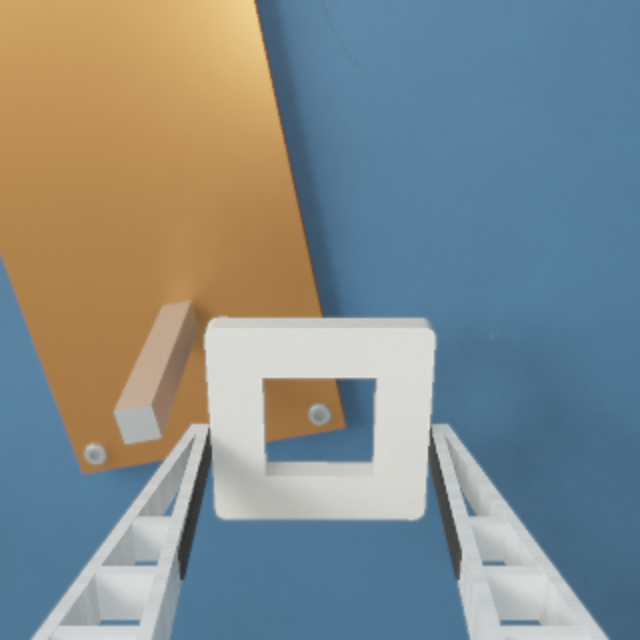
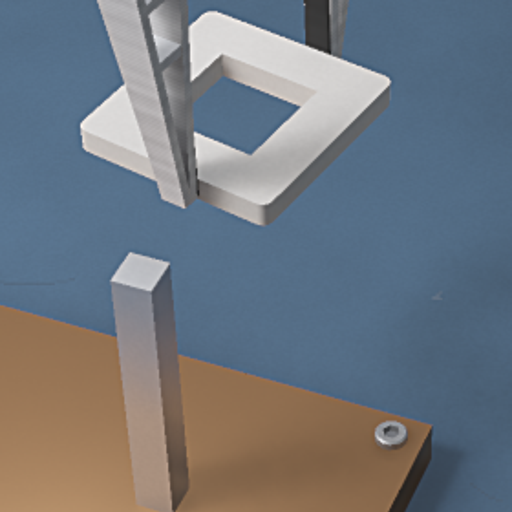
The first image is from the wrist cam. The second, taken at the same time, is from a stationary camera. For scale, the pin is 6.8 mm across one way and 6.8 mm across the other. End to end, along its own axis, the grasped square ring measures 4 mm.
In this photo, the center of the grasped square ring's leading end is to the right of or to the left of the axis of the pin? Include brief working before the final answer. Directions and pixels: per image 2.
Leading end at (237, 125), pin at (140, 271)
Gap along the axis ≈ 4.6 mm
Pushed straight on, it lands at (238, 147)
Its miss has a component of 107.1 px to the right
Scale that way ≈ 6.36 px/mm
Offset = 107.1 / 6.36 = 16.8 mm
Answer: right
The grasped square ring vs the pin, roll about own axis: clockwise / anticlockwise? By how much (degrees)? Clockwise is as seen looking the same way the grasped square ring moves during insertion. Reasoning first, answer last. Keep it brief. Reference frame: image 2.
Across its leading end, its midline runs from (146, 88) to (332, 164)
Matched to the pin, that would run from (135, 100) to (342, 150)
So it's rolled about 11° clockwise
Answer: clockwise, 11 deg
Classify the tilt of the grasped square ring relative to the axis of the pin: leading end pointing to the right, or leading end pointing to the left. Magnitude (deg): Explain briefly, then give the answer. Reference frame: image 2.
Leading end at (237, 125)
10 mm back along its center line: (234, 75)
If it were straight, that would be at (234, 74)
The difference has a component of 0.1 px to the left
At about 6.38 px/mm, that's 0.1 / 6.38 = 0.0 mm
Its tail end leans asin(0.0 / 10) = 0° that way
Answer: 0 deg
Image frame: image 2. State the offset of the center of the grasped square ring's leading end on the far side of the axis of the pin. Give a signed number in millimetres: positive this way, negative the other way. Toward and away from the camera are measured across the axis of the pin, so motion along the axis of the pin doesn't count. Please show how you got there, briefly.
Image 2: leading end at (237, 125), pin at (140, 271)
Image 1: leading end at (320, 415), pin at (137, 424)
Let g be the gap along the axis, d the offset away from image 2's camera, and s the offset to the right in image 2
s ≈ 16.8 mm
In image 2 it looks 21.7 mm out along the axis: 0.74 g + 0.67 d - 0.02 s = 21.7
In image 1 it looks -12.0 mm out along the axis: 0.52 g - 0.76 d + 0.4 s = -12.0
Solving: g = 4.6 mm, d = 27.8 mm
Answer: 27.8
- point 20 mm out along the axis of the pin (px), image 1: (113, 487)
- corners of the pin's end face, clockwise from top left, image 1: (113, 411), (151, 404), (161, 437), (125, 444)
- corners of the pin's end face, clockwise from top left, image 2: (129, 252), (170, 263), (151, 291), (110, 280)
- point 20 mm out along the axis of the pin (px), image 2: (130, 170)
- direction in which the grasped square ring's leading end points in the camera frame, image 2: [0.06, 0.68, 0.73]
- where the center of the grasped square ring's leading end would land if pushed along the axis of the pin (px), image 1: (320, 403)
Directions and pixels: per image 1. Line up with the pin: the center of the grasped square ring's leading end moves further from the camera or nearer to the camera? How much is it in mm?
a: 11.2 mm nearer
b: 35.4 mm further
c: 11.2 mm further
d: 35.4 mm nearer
c
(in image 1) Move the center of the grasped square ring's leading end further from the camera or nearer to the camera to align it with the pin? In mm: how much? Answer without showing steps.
further, 11.2 mm
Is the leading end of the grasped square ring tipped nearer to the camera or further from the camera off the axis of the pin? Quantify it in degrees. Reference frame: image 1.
0 deg
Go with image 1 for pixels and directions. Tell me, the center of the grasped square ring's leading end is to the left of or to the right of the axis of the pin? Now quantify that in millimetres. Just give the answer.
right, 30.6 mm
